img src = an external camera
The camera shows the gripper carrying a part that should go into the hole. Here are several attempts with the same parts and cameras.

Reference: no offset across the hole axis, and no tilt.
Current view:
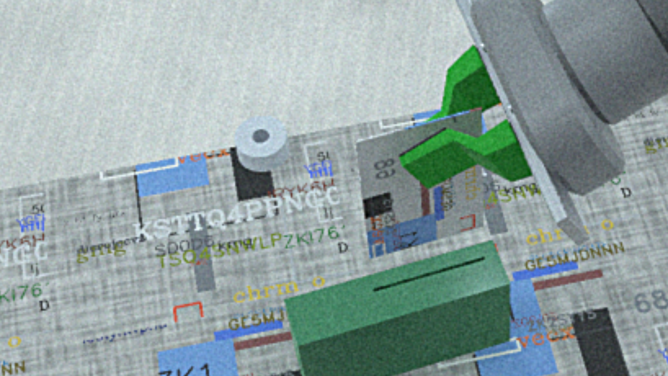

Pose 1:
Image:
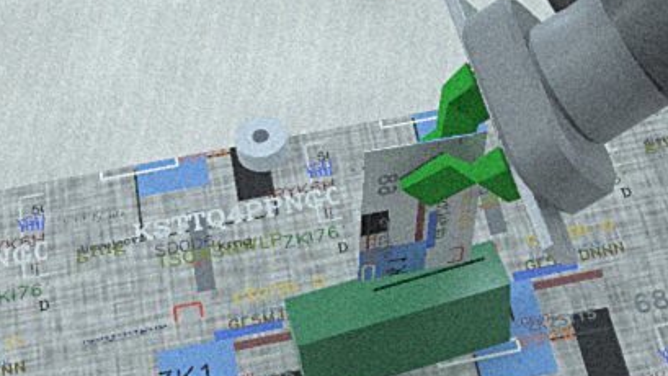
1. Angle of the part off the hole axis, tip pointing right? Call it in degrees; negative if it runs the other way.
-6
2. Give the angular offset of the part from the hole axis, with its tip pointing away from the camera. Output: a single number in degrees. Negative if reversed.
-6
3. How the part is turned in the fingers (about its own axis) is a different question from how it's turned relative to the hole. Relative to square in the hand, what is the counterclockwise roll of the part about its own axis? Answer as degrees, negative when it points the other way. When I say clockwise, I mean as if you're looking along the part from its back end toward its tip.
-1
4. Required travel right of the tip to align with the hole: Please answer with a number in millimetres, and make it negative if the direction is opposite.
6.8
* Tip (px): (414, 270)
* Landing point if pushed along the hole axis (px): (414, 277)
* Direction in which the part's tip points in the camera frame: [-0.10, 0.68, 0.73]

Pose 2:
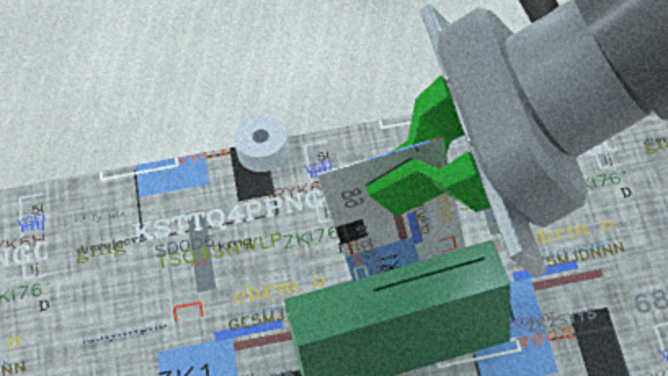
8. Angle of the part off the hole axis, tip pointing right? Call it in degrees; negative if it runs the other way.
5
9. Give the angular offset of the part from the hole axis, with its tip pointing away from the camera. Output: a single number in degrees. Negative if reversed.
1
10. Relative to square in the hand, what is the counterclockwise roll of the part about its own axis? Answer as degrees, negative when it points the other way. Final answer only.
0
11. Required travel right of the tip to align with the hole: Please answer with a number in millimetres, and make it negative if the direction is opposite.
8.8
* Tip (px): (409, 263)
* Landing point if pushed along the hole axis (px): (410, 279)
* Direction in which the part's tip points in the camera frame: [0.10, 0.56, 0.82]
